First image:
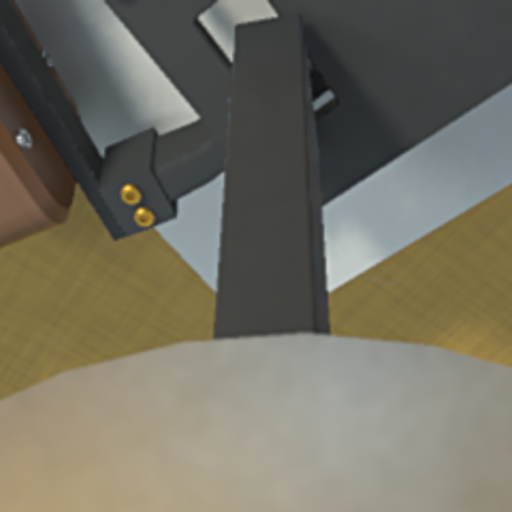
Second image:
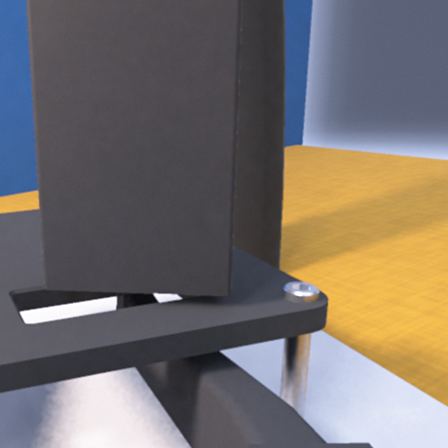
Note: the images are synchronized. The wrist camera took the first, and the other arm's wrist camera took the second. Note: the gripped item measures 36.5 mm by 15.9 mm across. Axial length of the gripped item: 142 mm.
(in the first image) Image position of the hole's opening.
[268, 64]
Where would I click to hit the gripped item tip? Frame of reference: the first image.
[279, 94]
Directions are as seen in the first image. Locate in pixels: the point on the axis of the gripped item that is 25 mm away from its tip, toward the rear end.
[279, 144]
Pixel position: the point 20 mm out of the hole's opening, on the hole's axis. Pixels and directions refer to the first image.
[268, 101]
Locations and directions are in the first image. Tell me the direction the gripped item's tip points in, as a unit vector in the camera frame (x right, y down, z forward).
[0.02, -0.75, 0.66]
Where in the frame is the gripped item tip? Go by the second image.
[137, 278]
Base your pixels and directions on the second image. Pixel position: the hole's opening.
[105, 292]
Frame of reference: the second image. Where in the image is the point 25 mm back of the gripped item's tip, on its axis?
[136, 158]
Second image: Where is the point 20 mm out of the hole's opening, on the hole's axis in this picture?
[102, 199]
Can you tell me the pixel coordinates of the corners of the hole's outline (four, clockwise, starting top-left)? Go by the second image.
[10, 291], [169, 267], [204, 293], [26, 322]
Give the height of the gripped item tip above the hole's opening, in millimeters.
2.8
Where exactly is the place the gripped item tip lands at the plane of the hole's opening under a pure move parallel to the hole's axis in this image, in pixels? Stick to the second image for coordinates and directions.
[137, 290]
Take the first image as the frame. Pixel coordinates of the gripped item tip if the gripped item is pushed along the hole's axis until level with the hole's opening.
[279, 89]
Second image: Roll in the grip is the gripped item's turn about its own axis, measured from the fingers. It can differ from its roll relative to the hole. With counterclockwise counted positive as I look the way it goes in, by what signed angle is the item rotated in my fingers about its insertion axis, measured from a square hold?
10°
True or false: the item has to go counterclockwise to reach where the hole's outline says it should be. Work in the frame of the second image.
True.
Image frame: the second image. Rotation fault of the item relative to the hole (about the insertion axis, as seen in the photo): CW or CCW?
CW
